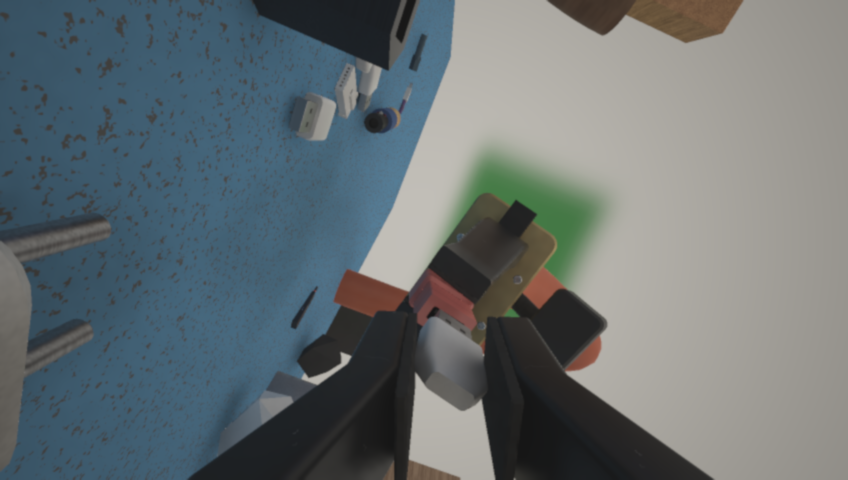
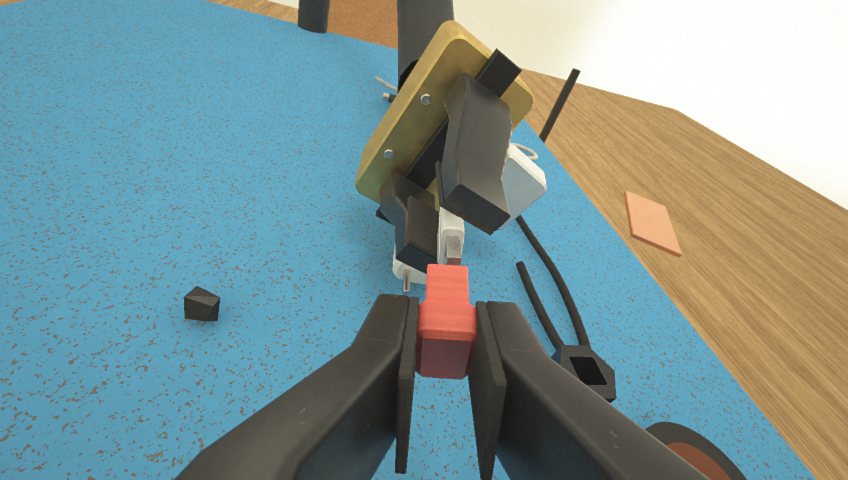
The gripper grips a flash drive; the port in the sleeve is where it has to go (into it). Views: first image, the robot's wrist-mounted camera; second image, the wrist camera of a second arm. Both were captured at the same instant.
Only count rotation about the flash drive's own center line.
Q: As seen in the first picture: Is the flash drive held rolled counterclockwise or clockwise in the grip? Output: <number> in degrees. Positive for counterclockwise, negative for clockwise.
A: -32.0
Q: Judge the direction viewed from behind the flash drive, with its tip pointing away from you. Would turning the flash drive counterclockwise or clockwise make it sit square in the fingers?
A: counterclockwise
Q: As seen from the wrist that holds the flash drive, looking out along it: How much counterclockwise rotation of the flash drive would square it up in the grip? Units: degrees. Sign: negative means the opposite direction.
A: 32.0
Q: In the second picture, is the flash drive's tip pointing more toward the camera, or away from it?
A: toward
